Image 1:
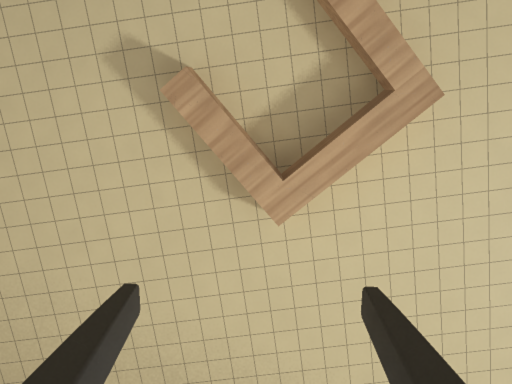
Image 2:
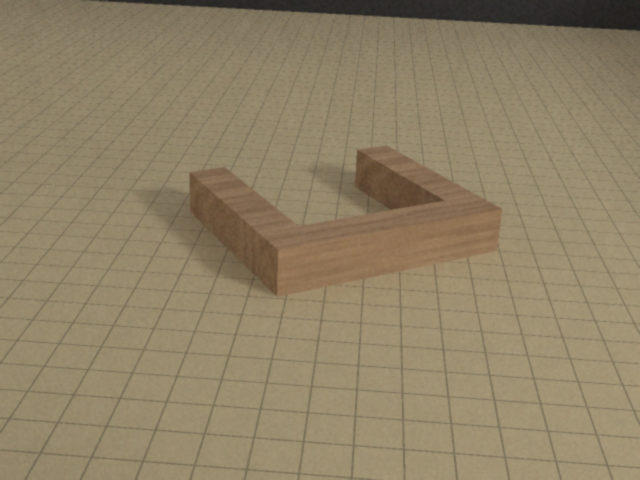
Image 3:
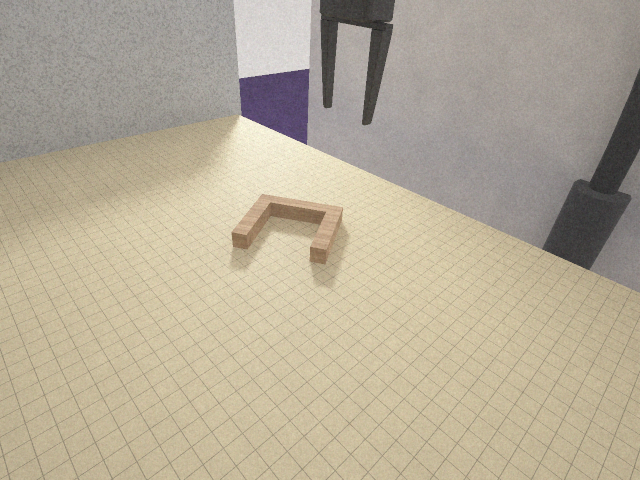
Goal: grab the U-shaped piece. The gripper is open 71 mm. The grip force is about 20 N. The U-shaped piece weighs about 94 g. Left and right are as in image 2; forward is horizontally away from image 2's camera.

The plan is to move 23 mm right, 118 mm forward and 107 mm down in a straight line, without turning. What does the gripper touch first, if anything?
Nothing
